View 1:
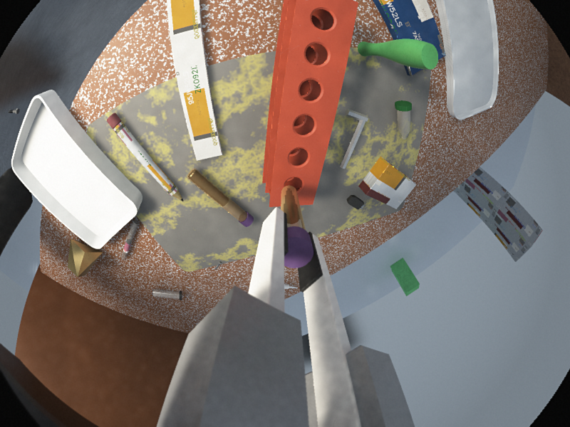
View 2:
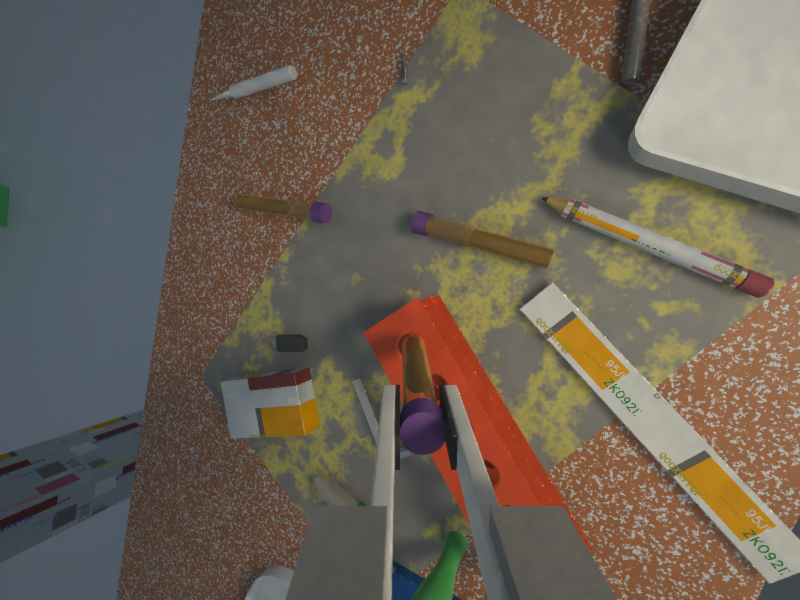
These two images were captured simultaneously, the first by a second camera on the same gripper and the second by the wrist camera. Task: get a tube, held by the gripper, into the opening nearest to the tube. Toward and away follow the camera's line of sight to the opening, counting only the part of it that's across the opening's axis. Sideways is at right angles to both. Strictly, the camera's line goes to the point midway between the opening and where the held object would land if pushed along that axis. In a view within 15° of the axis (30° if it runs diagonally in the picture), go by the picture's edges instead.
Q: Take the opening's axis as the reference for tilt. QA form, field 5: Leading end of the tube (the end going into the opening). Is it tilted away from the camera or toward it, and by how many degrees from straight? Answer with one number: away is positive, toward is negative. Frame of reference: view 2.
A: 17.9°
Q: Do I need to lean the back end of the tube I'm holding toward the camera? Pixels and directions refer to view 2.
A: No.
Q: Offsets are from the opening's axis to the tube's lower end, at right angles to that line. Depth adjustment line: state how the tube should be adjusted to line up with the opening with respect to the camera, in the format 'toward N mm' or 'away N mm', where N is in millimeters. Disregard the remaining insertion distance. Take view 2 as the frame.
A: away 7.6 mm
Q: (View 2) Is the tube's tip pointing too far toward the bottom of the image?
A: No
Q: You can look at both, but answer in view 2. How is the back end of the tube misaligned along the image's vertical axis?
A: Tilted down
